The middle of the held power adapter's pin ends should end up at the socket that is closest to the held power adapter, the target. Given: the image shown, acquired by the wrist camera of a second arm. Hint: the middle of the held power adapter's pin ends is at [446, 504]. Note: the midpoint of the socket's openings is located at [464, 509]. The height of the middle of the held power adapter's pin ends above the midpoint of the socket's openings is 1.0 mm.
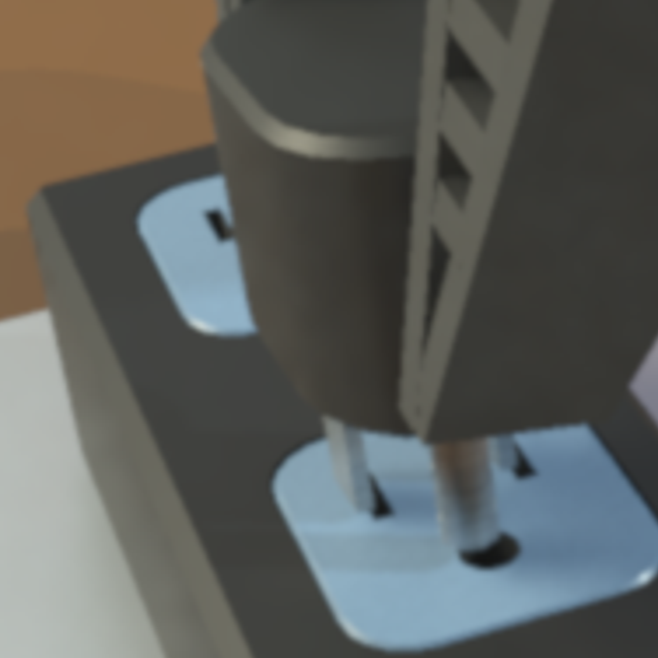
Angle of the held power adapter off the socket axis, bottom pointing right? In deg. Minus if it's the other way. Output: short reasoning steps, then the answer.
Bottom at [446, 504]
30 mm back along its center line: [400, 159]
If it were straight, that would be at [416, 175]
The difference has a component of 15.2 px left
At about 13.64 px/mm, that's 15.2 / 13.64 = 1.1 mm
Its top leans asin(1.1 / 30) = 2° that way, so its bottom points right
Answer: 2
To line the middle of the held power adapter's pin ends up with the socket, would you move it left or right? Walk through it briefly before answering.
Bottom at [446, 504], socket at [464, 509]
Gap along the axis ≈ 1.0 mm
Pushed straight in, it lands at [446, 514]
Its miss has a component of 17.8 px left
Scale that way ≈ 12.1 px/mm
Offset = 17.8 / 12.1 = 1.5 mm
Answer: right
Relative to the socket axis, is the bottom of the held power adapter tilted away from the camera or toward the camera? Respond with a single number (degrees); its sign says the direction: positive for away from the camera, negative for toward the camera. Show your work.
Bottom at [446, 504]
30 mm back along its center line: [400, 159]
If it were straight, that would be at [416, 175]
The difference has a component of 19.9 px away from the camera
At about 6.78 px/mm, that's 19.9 / 6.78 = 2.9 mm
Its top leans asin(2.9 / 30) = 6° that way, so its bottom points toward the camera
Answer: -6
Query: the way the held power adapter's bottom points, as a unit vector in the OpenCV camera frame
[0.14, 0.77, 0.62]
